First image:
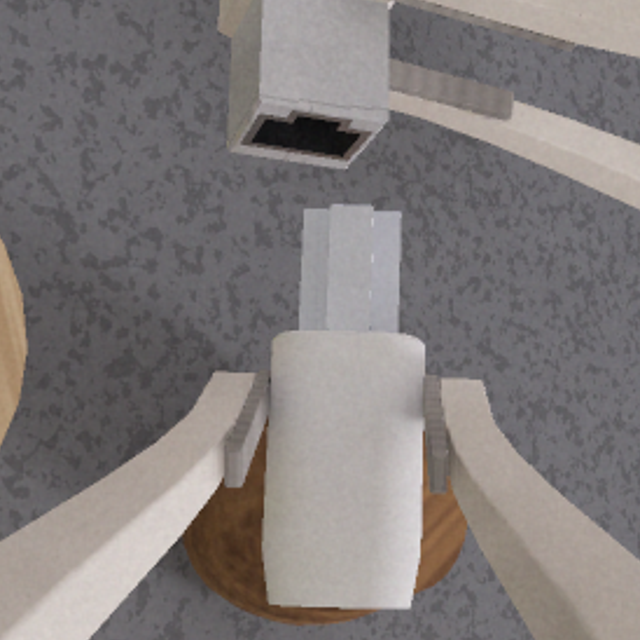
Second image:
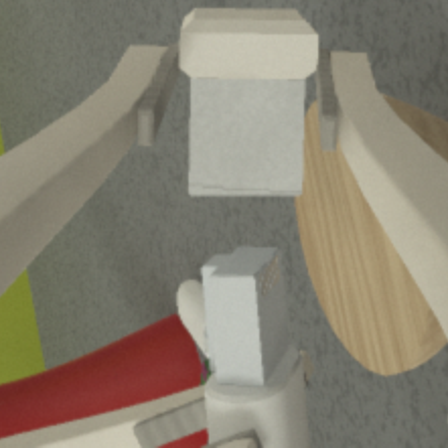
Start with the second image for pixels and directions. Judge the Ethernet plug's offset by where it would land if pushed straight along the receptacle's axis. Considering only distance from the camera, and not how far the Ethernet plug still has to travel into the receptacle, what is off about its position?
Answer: It is too close to the camera
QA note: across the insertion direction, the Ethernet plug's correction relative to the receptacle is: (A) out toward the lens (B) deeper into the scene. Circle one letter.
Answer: B
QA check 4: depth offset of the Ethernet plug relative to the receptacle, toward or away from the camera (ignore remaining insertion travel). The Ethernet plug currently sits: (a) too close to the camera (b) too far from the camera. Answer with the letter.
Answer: a
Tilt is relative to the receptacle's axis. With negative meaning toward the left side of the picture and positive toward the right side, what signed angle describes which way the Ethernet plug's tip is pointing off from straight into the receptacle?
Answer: -6°
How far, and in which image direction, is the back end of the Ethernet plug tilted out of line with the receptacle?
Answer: 6° to the right
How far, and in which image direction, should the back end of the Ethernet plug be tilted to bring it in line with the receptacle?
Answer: 6° to the left
